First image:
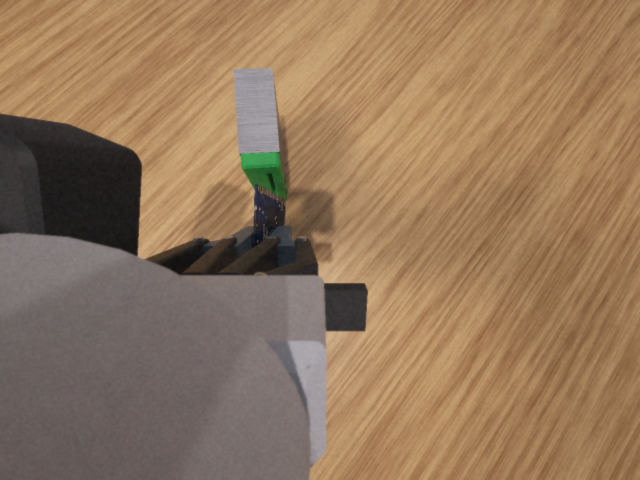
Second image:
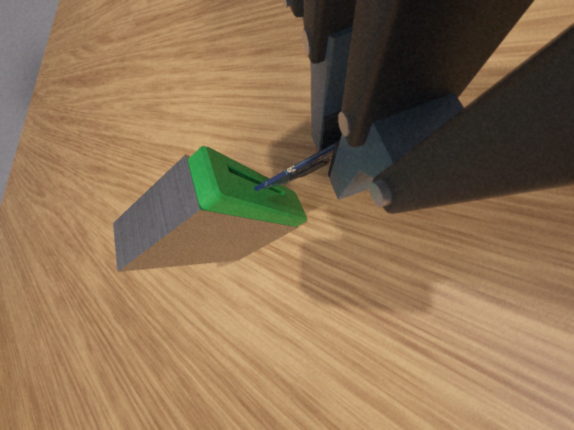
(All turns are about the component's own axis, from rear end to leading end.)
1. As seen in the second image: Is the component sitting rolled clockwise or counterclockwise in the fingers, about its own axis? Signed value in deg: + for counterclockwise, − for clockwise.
+18

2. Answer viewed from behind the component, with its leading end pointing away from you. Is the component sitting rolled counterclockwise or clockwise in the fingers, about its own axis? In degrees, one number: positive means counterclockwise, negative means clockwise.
+18

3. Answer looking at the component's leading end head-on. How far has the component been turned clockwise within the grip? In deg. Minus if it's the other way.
+18

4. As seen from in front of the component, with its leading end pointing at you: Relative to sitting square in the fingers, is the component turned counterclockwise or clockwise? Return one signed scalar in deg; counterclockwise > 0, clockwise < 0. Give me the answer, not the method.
-18
